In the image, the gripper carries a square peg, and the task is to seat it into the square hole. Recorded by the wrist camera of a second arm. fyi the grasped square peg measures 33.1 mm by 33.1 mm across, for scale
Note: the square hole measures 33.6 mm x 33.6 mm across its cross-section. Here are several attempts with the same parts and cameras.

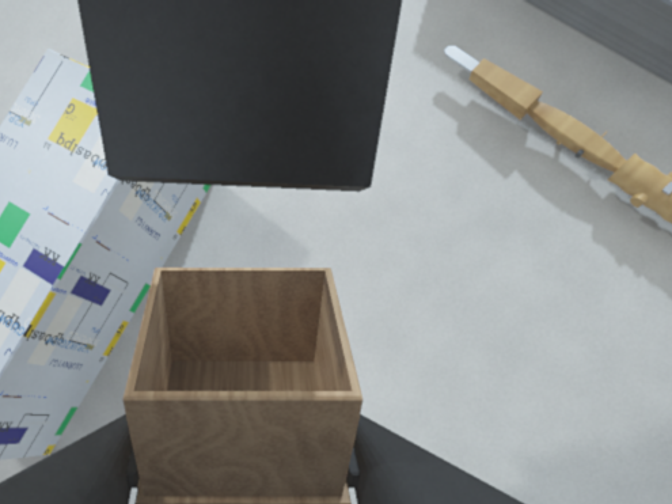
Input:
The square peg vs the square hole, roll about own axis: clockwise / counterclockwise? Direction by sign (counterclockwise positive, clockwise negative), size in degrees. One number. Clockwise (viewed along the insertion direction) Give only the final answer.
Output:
-6
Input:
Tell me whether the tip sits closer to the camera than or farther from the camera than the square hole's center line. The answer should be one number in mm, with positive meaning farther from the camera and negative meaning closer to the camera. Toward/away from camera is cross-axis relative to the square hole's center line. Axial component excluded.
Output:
6.1
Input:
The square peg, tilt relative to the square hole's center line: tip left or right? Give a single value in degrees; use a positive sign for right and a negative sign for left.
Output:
0
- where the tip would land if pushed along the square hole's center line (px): (248, 301)
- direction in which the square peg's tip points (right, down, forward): [0.00, 0.77, 0.63]

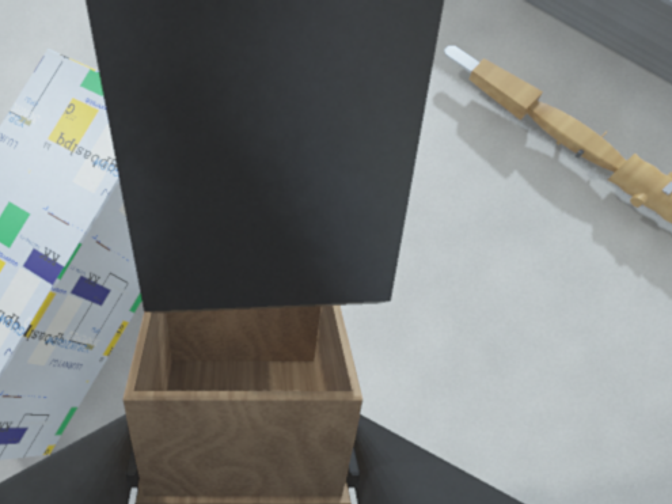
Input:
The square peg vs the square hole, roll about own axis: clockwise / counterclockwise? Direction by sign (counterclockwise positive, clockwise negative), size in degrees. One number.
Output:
2
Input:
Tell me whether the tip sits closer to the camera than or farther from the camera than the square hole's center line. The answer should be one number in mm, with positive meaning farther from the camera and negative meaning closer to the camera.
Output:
-0.1
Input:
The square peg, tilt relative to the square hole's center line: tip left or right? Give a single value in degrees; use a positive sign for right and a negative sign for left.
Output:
2
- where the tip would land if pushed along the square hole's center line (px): (259, 322)
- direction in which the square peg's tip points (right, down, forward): [0.03, 0.79, 0.61]

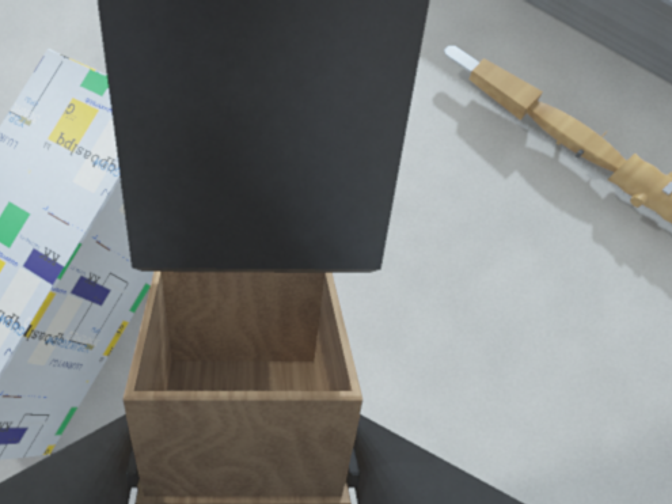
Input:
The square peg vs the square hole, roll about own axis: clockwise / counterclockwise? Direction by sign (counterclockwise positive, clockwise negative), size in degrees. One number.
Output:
0
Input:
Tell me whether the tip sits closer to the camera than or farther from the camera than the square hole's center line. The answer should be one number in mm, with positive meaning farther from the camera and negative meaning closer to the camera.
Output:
2.4
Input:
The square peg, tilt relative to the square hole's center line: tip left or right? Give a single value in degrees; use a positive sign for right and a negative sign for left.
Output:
0
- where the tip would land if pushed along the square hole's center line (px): (252, 314)
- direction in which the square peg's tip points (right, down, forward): [-0.01, 0.83, 0.56]

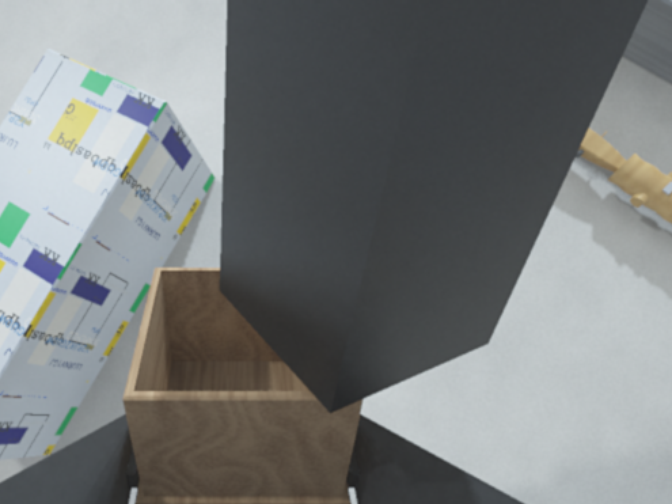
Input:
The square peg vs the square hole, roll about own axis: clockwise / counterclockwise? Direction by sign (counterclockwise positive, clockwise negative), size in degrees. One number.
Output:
30
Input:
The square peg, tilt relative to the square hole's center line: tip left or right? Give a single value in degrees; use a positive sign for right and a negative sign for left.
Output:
-3
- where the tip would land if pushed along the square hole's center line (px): (345, 326)
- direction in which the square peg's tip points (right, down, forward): [-0.05, 0.78, 0.63]

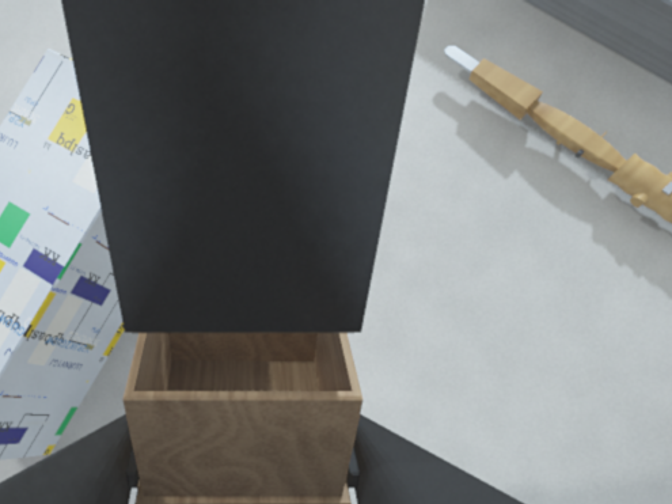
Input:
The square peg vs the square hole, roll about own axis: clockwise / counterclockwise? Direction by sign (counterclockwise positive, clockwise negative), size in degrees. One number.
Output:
0
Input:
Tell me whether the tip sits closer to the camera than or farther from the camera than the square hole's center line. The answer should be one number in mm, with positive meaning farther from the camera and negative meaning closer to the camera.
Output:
0.0
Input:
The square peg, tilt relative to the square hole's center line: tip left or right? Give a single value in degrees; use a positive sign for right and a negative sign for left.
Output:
0
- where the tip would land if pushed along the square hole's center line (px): (243, 322)
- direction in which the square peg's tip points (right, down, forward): [0.00, 0.77, 0.63]
